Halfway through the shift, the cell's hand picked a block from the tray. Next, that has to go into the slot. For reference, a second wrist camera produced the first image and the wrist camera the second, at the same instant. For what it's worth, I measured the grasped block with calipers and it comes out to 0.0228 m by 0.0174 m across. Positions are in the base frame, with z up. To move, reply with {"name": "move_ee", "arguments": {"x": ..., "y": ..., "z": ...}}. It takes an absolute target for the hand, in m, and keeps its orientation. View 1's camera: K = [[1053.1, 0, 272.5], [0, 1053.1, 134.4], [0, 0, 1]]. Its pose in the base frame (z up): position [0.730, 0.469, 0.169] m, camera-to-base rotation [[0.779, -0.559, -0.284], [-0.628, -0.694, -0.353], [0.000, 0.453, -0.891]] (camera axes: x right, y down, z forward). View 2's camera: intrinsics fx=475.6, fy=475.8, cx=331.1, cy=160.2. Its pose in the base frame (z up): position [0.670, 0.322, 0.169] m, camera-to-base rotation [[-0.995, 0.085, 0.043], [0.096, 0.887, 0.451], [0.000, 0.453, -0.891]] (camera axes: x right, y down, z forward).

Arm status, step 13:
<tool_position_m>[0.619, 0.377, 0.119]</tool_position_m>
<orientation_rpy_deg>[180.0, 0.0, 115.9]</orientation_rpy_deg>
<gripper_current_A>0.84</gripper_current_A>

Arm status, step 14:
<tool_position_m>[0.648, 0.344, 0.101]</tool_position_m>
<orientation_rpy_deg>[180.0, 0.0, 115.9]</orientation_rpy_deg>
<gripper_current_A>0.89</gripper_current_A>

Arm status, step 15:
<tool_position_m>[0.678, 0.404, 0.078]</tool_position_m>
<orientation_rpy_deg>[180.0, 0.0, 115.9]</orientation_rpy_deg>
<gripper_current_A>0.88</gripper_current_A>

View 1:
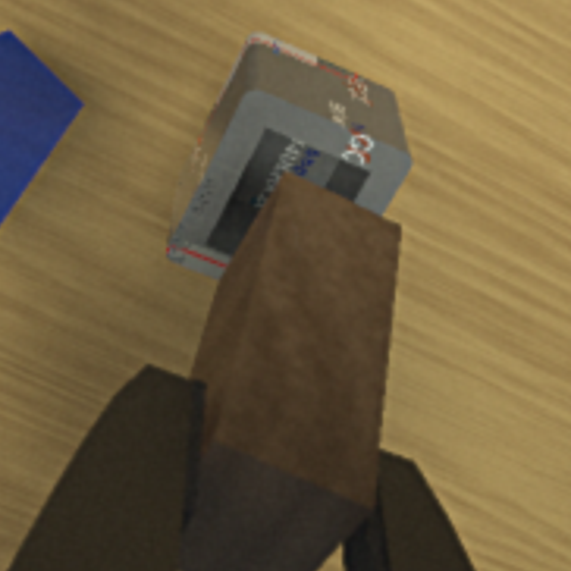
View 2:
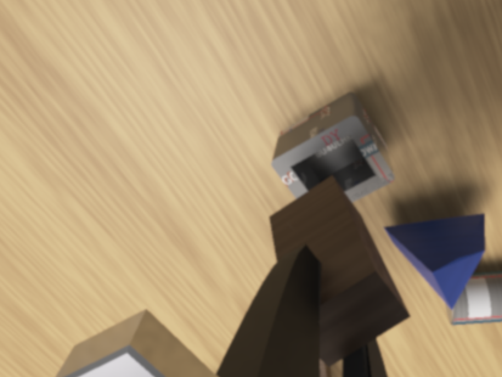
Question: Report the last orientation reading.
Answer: [180.0, 0.0, 115.9]
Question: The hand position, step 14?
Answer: [0.648, 0.344, 0.101]
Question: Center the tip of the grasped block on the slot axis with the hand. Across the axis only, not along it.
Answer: {"name": "move_ee", "arguments": {"x": 0.672, "y": 0.401, "z": 0.078}}
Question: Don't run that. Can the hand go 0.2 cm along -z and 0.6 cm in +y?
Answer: {"name": "move_ee", "arguments": {"x": 0.678, "y": 0.410, "z": 0.076}}
